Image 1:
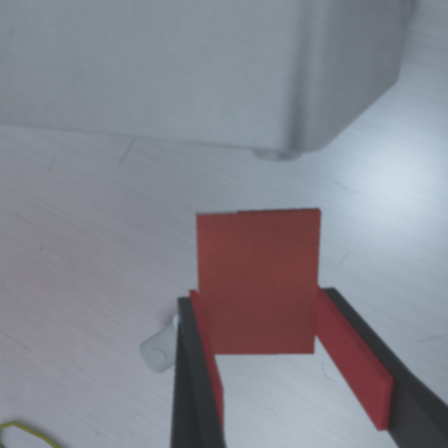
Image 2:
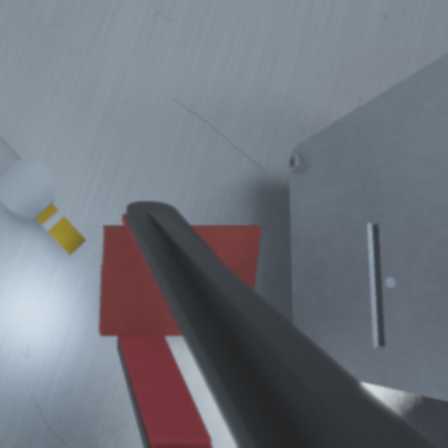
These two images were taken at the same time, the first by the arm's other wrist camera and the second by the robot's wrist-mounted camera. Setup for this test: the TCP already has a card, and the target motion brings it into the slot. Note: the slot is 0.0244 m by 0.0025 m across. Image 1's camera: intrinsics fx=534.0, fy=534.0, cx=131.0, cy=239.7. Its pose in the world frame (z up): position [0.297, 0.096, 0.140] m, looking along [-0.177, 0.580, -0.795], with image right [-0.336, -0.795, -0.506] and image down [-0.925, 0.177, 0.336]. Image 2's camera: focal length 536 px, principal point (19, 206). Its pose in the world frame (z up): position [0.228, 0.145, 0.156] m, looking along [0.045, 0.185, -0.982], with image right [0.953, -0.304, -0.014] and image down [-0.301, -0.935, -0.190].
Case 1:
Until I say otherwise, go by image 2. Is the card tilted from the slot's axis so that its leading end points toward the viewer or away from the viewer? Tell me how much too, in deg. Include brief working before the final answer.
If it were straight, the card would be seen about 68° from end-on
It's seen about 67° from end-on
Its rear end leans 68 - 67 = 1° toward the viewer, so its leading end points away from the viewer
=> Away, 1 deg
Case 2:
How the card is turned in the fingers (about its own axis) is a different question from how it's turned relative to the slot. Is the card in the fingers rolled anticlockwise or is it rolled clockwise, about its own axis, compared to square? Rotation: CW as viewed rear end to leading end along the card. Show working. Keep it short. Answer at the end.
Across its leading end, its midline runs from (248, 334) to (259, 226)
Square in the fingers, that would run from (245, 330) to (262, 228)
So it's rolled about 6° anticlockwise
=> Anticlockwise
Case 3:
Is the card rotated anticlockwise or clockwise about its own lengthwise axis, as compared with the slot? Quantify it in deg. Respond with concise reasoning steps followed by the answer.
Across its leading end, its midline runs from (248, 334) to (259, 226)
Matched to the slot, that would run from (258, 340) to (249, 224)
So it's rolled about 24° clockwise
=> Clockwise, 24 deg
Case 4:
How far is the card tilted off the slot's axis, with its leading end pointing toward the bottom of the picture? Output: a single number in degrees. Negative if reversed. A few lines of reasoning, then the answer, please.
Leading end at (253, 281)
30 mm back along its center line: (110, 281)
If it were straight, that would be at (110, 271)
The difference has a component of 10.1 px toward the bottom of the picture
At about 4.79 px/mm, that's 10.1 / 4.79 = 2.1 mm
Its rear end leans asin(2.1 / 30) = 4° that way, so its leading end points toward the top of the picture
=> -4
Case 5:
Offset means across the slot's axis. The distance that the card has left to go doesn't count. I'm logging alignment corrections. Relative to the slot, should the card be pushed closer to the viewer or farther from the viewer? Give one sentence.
It should be pushed closer to the viewer.
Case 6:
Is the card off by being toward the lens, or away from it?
Away from the lens, 4.7 mm.
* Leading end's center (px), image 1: (257, 210)
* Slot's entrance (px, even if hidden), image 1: (252, 97)
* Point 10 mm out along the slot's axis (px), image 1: (248, 153)
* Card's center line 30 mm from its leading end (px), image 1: (256, 344)
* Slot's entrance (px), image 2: (376, 283)
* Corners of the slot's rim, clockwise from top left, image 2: (369, 224), (376, 222), (383, 346), (375, 345)
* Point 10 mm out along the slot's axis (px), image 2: (325, 280)
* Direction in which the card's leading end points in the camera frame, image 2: [1.00, 0.00, 0.00]
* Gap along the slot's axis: 22.3 mm
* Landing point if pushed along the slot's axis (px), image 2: (361, 289)
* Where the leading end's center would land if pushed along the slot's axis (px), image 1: (266, 94)
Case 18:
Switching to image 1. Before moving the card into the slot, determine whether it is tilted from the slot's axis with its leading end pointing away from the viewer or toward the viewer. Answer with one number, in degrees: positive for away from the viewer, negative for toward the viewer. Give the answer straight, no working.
2
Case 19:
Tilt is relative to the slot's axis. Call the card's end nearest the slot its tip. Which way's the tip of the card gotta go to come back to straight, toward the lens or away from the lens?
Toward
